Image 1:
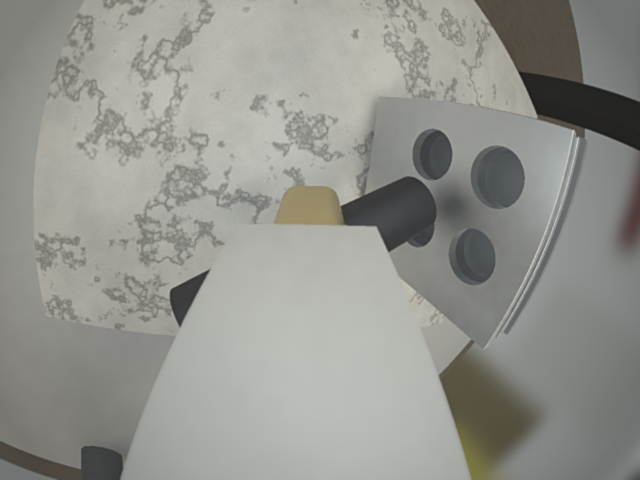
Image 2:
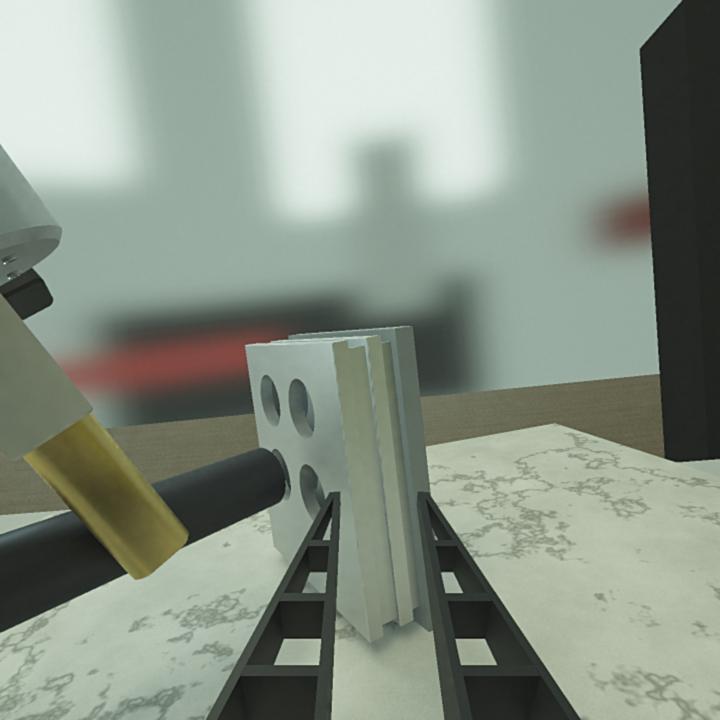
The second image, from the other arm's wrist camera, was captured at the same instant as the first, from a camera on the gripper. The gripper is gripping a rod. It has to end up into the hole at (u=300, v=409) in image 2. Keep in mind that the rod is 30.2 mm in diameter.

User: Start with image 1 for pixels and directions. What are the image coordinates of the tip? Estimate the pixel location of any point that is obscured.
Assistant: (415, 202)
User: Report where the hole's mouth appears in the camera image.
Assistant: (470, 257)
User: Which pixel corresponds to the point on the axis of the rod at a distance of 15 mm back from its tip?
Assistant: (395, 213)
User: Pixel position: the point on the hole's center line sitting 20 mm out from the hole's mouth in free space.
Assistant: (450, 264)
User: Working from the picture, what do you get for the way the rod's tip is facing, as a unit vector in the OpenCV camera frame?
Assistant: [0.86, -0.43, 0.28]
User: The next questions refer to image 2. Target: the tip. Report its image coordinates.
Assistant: (265, 476)
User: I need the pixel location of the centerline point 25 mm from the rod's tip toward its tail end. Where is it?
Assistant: (224, 492)
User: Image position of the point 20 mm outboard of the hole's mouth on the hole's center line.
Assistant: (262, 417)
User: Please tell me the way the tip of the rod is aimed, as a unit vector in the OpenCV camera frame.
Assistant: [0.63, -0.12, 0.77]
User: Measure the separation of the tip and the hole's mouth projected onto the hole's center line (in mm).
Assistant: 16.6
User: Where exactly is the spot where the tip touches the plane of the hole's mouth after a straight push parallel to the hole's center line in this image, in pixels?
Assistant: (295, 467)
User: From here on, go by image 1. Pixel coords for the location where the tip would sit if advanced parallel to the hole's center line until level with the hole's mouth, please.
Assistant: (434, 201)
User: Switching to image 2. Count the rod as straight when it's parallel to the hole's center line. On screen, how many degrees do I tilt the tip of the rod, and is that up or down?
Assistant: 3.6°, down
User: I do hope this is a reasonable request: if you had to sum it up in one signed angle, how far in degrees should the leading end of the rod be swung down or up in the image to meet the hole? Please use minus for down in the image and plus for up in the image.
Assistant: -3.6°
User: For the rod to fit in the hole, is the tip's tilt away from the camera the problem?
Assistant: Yes
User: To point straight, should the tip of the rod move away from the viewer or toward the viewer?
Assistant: toward
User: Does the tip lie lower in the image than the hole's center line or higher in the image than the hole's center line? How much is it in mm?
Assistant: 28.3 mm lower
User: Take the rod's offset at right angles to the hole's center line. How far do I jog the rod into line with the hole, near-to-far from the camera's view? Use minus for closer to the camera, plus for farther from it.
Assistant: -25.9 mm
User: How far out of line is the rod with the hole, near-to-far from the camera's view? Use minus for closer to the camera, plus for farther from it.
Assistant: +25.9 mm
